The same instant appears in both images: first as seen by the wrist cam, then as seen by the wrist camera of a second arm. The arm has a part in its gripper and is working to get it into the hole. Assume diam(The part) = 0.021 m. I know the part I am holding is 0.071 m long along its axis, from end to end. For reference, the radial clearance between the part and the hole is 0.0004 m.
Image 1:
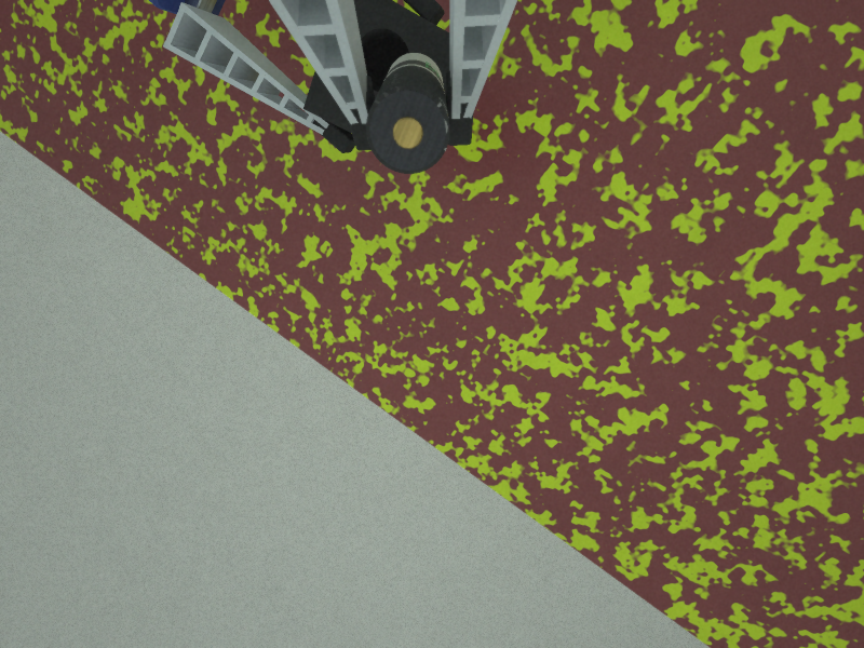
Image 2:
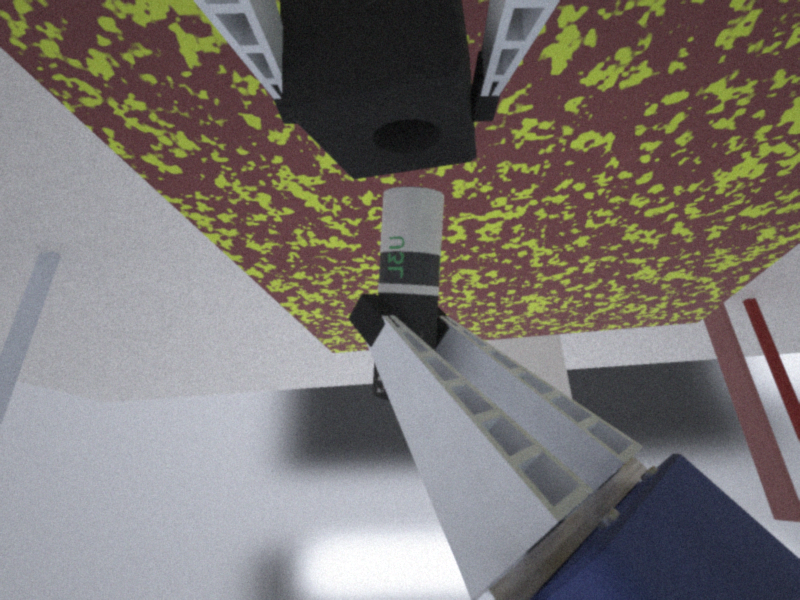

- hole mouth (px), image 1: [382, 61]
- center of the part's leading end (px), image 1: [414, 85]
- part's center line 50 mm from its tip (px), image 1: [410, 114]
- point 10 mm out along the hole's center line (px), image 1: [380, 60]
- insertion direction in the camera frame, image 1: [0.00, -0.47, 0.88]
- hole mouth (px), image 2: [406, 137]
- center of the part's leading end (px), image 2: [413, 193]
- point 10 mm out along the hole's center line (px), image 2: [408, 168]
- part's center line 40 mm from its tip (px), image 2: [407, 309]
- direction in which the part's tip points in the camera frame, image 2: [0.06, -1.00, -0.01]
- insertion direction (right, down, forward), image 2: [-0.05, -0.99, 0.09]
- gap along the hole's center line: 13 mm
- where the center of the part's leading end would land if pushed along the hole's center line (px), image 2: [411, 157]
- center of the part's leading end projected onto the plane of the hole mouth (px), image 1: [416, 84]
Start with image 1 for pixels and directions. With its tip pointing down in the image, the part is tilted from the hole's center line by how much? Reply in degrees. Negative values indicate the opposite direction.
-8
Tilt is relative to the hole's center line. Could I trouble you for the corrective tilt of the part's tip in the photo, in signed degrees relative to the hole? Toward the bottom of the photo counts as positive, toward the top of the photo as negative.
+8°
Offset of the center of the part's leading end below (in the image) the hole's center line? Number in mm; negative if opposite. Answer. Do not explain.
8
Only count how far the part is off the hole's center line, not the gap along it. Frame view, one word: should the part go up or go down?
up
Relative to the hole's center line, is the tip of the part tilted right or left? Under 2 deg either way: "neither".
neither
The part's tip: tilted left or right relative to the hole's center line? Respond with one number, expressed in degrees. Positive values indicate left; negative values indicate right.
1
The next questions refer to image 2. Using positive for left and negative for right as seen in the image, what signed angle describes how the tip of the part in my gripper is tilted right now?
-6°
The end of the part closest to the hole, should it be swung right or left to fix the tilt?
It should be swung left.
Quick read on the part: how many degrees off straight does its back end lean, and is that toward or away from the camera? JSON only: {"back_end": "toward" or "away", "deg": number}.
{"back_end": "away", "deg": 5}
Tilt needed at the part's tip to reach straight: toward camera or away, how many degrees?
Away, 5°
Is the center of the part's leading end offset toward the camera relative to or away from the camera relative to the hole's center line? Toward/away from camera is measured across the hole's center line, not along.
away
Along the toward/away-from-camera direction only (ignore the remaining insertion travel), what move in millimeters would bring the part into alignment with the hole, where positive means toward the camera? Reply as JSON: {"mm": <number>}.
{"mm": 15}
